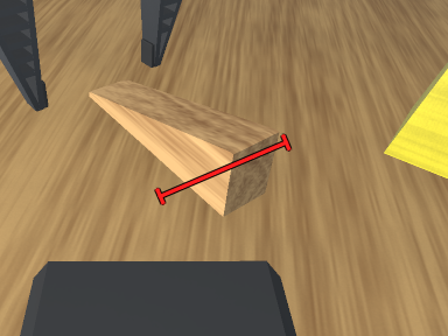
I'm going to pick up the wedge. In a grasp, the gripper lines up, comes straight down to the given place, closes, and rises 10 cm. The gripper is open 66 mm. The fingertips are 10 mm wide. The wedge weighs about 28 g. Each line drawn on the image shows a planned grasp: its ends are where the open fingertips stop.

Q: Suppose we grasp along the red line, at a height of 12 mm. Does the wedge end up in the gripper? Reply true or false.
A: true
